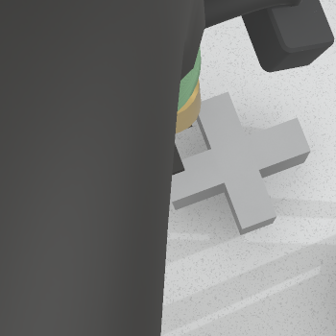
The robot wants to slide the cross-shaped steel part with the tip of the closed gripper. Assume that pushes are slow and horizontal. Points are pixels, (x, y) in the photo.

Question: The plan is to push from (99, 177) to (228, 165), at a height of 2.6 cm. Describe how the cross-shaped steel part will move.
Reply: It slides along with almost no turn.

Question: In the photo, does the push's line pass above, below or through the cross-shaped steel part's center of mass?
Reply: Through it
